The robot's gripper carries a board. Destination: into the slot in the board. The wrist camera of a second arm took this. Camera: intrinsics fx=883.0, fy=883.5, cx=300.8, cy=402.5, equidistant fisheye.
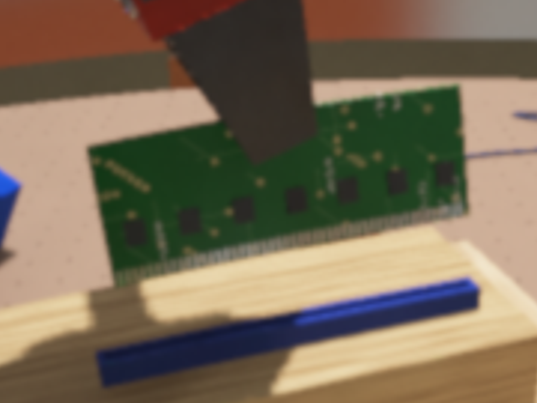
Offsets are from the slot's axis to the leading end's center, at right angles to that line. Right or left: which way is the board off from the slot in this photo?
It's off to the right.
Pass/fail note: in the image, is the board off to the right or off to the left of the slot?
Off to the right
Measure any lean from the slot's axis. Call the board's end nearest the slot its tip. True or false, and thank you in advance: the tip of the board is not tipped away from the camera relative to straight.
True
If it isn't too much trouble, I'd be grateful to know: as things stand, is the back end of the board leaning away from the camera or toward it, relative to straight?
Away
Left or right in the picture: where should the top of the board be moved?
Right
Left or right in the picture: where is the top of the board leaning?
Left
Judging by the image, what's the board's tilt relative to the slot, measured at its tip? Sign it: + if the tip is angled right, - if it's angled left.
4.5°
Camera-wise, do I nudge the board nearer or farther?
nearer
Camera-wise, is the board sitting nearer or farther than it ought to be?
farther
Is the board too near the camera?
No
